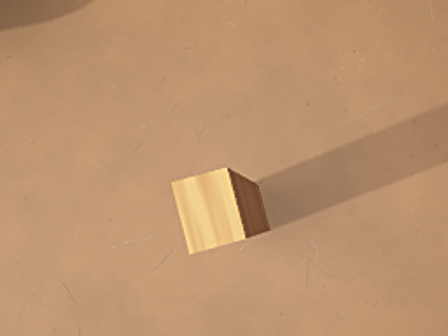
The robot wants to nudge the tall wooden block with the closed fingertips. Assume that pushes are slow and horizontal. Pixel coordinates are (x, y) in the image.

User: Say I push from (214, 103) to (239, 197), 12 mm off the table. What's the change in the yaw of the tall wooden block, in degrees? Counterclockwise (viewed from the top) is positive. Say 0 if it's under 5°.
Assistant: 0
